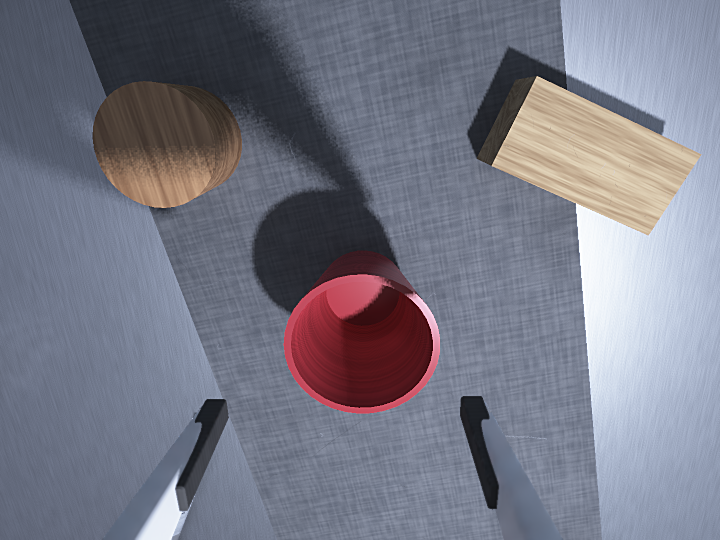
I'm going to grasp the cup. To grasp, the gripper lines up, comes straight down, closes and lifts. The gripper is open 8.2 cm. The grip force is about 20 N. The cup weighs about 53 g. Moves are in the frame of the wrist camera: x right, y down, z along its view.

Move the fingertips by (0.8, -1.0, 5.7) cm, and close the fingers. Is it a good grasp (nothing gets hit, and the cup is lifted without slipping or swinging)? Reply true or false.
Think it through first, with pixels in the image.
Open fingertips: (278, 352) and (450, 349)
Their height above the table: 7.8 cm
Way in: clear.
Between the pads: nothing. They close 0.3 cm short of it.
Answer: false

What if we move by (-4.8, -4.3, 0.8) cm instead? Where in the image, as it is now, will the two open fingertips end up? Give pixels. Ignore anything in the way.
(104, 287) and (324, 283)

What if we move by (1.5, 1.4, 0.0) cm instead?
(268, 447) and (501, 444)

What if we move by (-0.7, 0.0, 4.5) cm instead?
(239, 380) and (421, 377)

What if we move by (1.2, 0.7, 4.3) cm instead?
(281, 395) and (465, 393)

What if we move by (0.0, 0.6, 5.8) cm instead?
(262, 384) and (433, 382)

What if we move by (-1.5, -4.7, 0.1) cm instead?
(186, 275) and (417, 271)

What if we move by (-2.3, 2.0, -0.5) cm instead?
(155, 470) and (395, 468)
